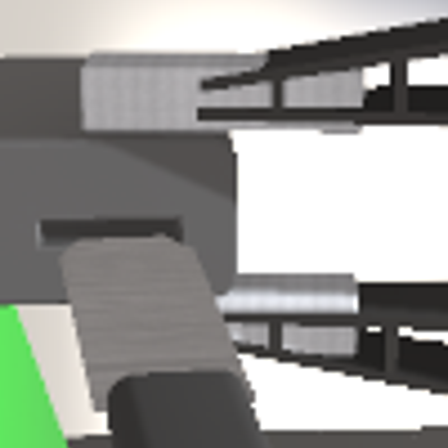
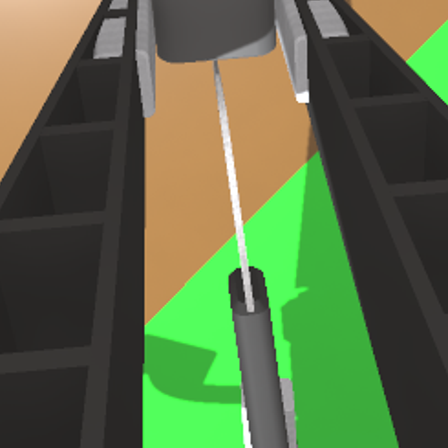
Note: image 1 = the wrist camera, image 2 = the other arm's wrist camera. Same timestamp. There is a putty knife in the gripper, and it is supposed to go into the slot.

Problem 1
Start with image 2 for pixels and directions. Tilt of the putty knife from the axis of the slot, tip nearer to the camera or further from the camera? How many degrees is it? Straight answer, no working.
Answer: Further, 6 degrees
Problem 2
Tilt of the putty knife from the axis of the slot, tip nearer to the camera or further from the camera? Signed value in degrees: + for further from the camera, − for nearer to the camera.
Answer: +6
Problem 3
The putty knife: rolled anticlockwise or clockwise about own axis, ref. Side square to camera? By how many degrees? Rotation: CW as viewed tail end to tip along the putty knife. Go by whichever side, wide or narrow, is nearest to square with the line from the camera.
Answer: 0 degrees
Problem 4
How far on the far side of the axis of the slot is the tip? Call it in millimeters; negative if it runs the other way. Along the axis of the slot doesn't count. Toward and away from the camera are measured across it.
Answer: -2.0
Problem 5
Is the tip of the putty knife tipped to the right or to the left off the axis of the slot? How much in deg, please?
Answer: Left, 3 degrees
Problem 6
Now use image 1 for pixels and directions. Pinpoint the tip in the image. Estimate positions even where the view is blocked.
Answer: (122, 240)
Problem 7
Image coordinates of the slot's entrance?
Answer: (109, 233)
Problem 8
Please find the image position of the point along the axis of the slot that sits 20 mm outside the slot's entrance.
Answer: (109, 270)
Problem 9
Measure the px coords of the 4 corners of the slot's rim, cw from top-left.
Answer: (39, 223), (178, 219), (179, 243), (41, 246)
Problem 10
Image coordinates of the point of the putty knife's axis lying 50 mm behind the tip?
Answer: (164, 369)
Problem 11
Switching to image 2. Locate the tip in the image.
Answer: (215, 63)
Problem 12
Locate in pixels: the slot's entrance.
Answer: (219, 19)
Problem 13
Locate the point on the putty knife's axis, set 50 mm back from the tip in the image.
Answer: (241, 248)
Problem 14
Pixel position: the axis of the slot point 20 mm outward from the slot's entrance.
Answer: (225, 93)
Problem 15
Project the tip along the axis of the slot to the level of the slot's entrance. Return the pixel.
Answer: (212, 23)
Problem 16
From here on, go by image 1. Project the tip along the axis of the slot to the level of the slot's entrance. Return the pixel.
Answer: (122, 221)
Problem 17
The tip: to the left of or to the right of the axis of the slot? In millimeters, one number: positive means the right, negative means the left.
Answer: +1.9
